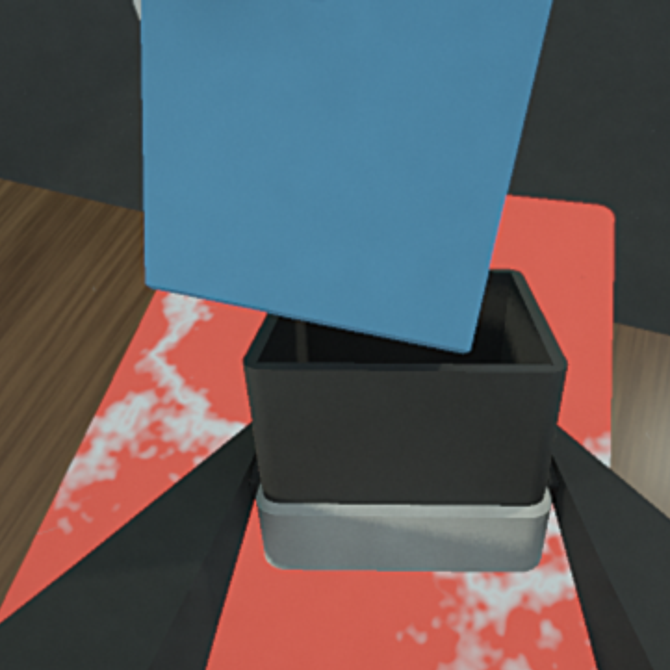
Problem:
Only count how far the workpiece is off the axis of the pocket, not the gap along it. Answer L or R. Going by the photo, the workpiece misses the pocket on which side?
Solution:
L
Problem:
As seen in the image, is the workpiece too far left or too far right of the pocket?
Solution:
Too far left
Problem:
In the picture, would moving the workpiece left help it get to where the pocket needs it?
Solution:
No
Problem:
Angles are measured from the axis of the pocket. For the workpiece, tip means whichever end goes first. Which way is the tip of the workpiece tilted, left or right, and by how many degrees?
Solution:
Left, 10 degrees
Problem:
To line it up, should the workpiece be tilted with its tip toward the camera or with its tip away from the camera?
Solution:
Tilt it 7° with its tip away from the camera.
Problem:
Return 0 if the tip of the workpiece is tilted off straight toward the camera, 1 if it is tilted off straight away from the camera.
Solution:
0
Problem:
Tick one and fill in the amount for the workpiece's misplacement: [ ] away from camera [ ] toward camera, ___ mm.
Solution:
Toward camera, 9 mm
